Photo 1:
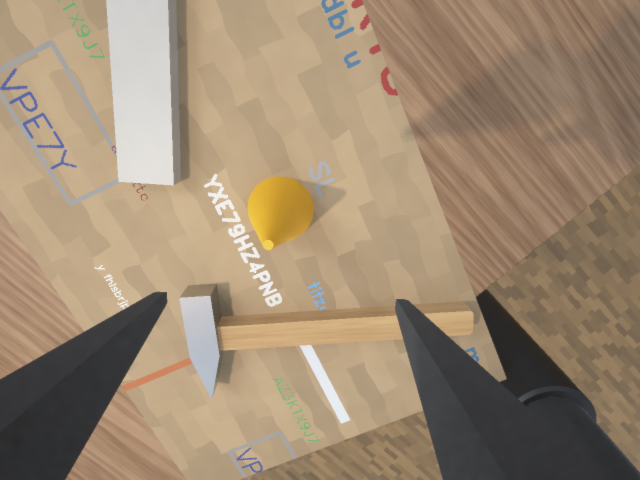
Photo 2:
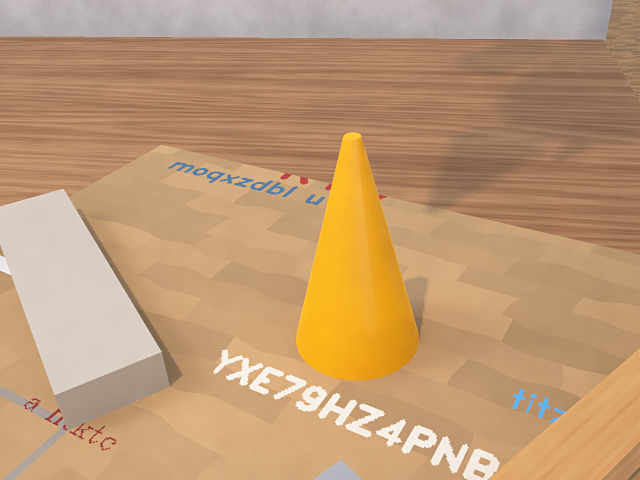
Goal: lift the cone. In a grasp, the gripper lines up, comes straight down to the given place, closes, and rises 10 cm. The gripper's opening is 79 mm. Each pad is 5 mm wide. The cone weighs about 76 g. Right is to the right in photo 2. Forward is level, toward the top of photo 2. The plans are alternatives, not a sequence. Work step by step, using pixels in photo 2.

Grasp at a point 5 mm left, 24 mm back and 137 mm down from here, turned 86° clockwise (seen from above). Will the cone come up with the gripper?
Open fingertips: [293, 153] and [427, 226]
Their height above the table: 76 mm
Way in: clear.
The fingers overlap it by 21 mm from their tips.
Width at the pads: 16 mm
Once gripped, the pads press on it about 15° from head-on.
Weight: about 76 g
Center of mass: [355, 287], 0 mm horizontally from the middle of where it's gripped
The pads can hold that.
Answer: Yes.

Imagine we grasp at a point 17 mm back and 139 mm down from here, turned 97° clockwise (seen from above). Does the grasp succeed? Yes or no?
Open fingertips: [321, 144] and [421, 225]
Their height above the table: 74 mm
Way in: clear.
The fingers overlap it by 14 mm from their tips.
They meet a corner or a slope.
That's too steep for friction to hold.
Answer: No

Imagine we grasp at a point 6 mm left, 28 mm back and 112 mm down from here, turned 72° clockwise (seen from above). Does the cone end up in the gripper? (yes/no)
Open fingertips: [267, 106] and [445, 154]
Their height above the table: 101 mm
Way in: clear.
Between the pads: nothing. They close 5 mm short of it.
Answer: no

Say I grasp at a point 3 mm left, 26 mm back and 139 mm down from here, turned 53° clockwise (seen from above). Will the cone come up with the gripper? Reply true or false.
Open fingertips: [263, 179] and [461, 205]
Their height above the table: 74 mm
Way in: clear.
The fingers overlap it by 22 mm from their tips.
Width at the pads: 17 mm
Once gripped, the pads press on it about 15° from head-on.
Weight: about 76 g
Center of mass: [355, 287], 1 mm horizontally from the middle of where it's gripped
The pads can hold that.
Answer: true
